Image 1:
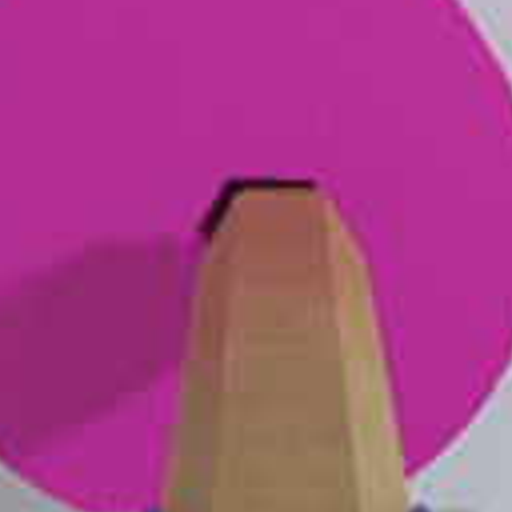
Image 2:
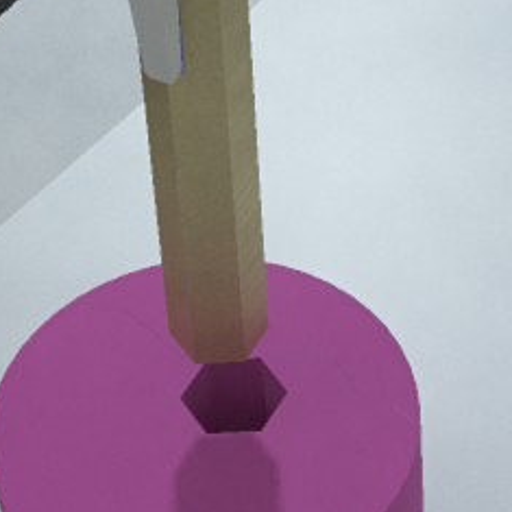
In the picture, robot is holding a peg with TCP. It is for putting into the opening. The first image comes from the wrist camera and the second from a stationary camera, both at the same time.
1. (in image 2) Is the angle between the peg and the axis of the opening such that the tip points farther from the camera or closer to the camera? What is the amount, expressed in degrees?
closer, 1.3 deg
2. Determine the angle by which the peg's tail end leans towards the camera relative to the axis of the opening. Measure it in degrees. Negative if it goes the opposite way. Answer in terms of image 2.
-1.3
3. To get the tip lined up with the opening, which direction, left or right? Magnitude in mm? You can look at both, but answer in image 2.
right, 1 mm
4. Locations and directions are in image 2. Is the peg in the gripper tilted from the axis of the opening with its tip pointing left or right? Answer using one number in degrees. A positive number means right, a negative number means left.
-1.7
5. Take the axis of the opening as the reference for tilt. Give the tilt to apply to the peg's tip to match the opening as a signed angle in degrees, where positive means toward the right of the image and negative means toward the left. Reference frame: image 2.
+1.7°
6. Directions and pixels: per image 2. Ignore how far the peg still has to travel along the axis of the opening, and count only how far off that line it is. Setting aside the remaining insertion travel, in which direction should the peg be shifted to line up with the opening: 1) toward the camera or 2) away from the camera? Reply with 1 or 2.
1
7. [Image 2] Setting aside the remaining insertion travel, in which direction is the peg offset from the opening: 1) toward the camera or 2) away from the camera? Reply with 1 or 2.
2
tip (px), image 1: [281, 259]
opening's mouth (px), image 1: [269, 250]
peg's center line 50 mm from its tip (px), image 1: [284, 406]
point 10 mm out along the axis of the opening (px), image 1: [265, 271]
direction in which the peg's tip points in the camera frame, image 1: [0.01, -0.20, 0.98]
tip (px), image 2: [219, 330]
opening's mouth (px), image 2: [233, 395]
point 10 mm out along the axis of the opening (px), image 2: [229, 362]
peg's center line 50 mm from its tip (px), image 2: [203, 142]
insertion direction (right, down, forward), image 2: [0.03, 0.63, 0.77]
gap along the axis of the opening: 16 mm
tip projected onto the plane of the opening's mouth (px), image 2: [225, 382]
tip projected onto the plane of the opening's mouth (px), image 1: [286, 227]
